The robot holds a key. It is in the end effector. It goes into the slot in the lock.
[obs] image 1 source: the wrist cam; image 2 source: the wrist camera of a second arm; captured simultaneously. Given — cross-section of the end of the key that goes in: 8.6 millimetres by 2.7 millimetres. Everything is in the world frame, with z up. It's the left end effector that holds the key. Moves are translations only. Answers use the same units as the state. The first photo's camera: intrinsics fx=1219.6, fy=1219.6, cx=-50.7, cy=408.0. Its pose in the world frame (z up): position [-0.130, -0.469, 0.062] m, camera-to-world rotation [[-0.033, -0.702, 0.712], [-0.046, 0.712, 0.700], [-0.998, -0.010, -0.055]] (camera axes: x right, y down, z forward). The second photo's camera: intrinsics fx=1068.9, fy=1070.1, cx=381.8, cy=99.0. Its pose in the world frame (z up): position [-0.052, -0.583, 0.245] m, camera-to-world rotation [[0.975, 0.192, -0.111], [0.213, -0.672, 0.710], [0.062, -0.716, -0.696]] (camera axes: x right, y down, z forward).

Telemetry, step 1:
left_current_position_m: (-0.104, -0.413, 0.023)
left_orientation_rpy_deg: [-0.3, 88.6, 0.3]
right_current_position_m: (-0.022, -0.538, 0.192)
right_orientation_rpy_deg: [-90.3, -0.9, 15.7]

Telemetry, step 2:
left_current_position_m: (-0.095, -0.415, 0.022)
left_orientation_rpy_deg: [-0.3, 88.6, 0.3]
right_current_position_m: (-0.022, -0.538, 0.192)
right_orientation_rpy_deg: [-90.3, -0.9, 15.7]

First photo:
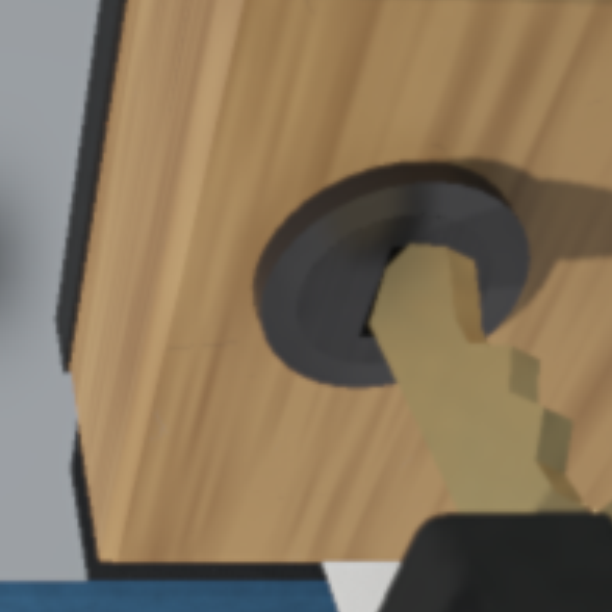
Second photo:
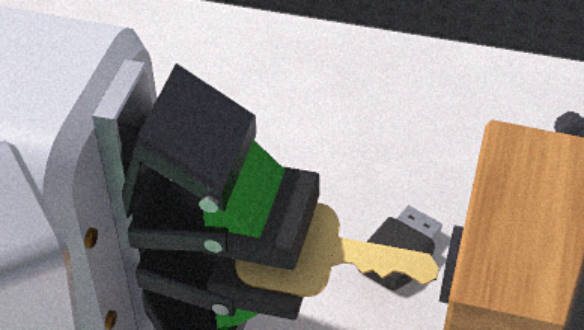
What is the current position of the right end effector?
(-0.022, -0.538, 0.192)
